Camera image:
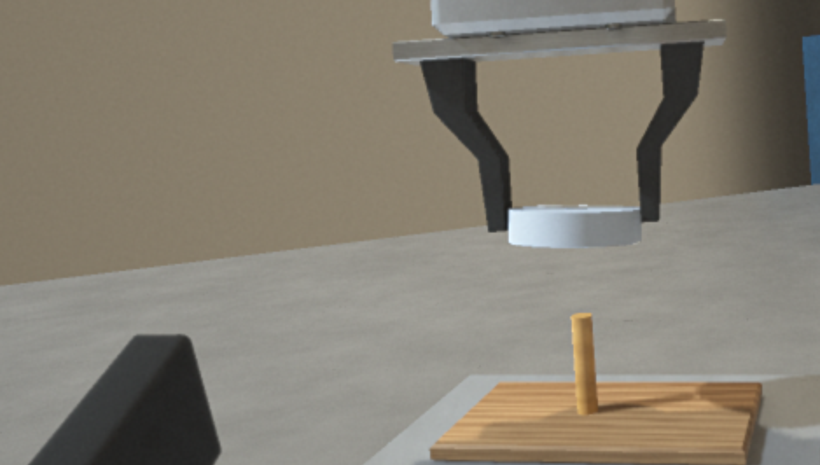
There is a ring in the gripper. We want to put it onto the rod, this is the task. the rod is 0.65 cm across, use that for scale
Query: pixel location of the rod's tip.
[581, 315]
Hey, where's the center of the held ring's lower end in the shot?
[575, 241]
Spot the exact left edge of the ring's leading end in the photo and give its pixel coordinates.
[508, 242]
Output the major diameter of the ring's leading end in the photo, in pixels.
133 px
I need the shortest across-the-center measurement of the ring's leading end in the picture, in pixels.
12 px
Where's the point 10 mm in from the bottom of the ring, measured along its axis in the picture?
[576, 208]
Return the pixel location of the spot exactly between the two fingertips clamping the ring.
[575, 224]
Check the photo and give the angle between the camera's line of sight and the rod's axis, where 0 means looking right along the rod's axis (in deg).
75.3°
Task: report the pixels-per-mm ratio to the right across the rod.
3.2
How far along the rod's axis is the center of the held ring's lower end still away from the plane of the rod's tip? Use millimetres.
23.7 mm
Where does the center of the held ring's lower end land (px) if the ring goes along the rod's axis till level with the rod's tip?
[580, 318]
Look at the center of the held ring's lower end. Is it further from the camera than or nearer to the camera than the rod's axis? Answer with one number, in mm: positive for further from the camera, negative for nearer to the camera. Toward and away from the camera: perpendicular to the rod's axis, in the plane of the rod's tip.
-3.2
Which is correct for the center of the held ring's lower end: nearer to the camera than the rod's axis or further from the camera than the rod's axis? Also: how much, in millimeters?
Nearer, 3.2 mm
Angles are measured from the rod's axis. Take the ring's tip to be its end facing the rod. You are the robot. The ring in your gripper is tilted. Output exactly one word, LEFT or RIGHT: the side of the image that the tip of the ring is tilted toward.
LEFT
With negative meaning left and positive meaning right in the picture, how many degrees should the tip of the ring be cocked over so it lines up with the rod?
4.4°
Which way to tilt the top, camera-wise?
Toward the camera.
